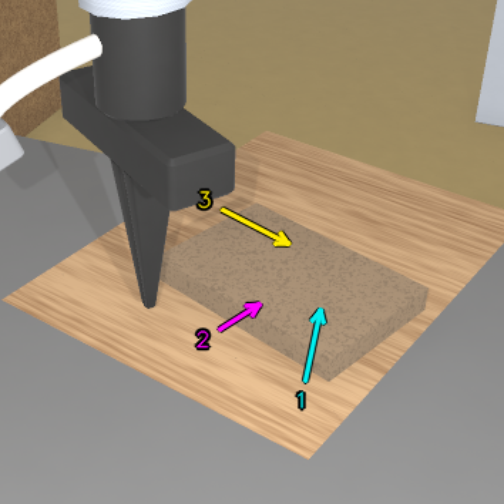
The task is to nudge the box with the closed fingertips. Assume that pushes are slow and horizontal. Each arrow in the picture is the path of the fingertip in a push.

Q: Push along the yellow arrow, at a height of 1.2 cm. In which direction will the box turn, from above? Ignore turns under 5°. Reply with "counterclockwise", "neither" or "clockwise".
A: clockwise
